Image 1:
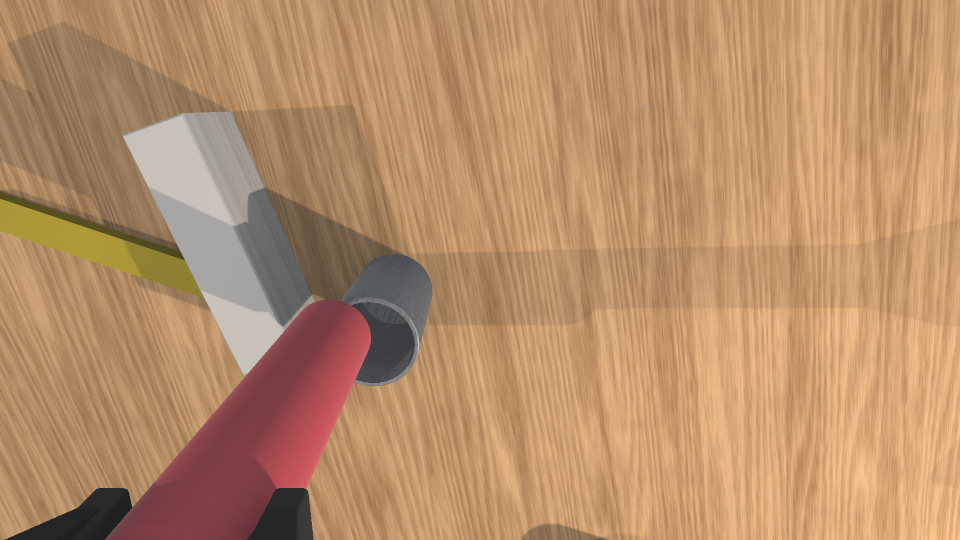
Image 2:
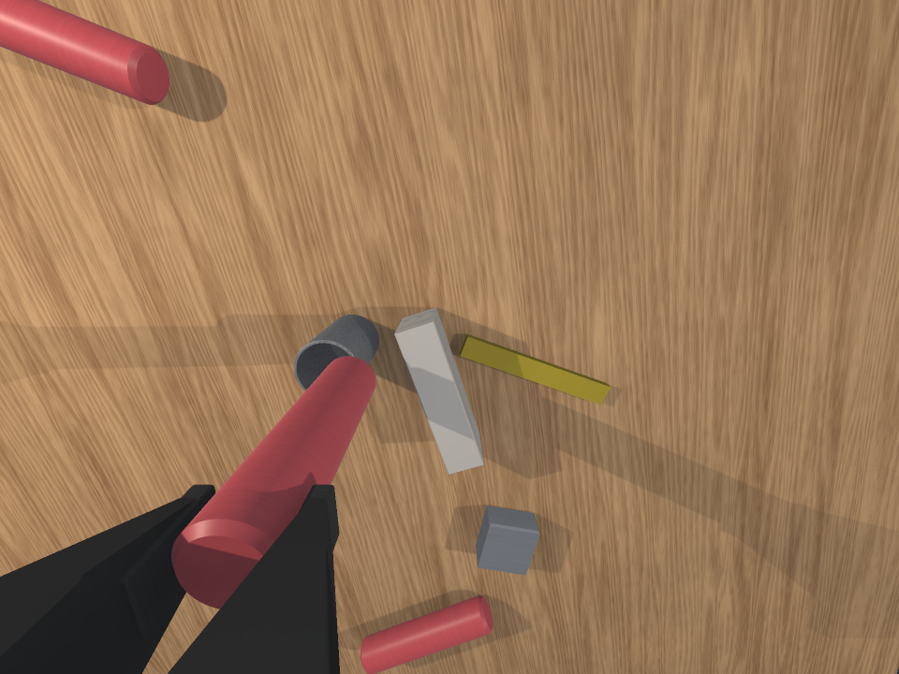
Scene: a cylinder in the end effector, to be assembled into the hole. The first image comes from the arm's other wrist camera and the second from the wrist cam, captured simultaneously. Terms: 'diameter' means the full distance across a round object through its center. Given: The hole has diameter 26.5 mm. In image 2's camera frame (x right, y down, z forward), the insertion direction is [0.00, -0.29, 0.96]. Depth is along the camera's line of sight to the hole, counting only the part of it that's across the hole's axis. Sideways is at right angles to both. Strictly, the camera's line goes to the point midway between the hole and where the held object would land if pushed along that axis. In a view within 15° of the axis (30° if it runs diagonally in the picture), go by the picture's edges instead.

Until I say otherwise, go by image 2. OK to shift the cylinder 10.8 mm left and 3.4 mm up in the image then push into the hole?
Yes. It's already straight, so go ahead.
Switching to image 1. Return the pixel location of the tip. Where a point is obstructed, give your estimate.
(333, 333)
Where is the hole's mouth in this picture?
(370, 343)
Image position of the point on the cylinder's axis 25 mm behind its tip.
(309, 372)
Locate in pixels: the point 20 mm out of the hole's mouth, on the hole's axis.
(356, 374)
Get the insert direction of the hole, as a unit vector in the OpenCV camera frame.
[0.00, -0.29, 0.96]
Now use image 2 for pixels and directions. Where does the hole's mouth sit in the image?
(326, 371)
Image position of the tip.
(351, 378)
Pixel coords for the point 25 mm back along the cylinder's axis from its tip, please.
(334, 404)
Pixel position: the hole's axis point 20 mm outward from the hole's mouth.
(310, 390)
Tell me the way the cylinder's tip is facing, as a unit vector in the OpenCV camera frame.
[0.00, -0.29, 0.96]
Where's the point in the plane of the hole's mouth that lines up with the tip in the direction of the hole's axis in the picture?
(351, 378)
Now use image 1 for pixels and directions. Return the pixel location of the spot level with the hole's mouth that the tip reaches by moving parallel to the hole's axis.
(333, 333)
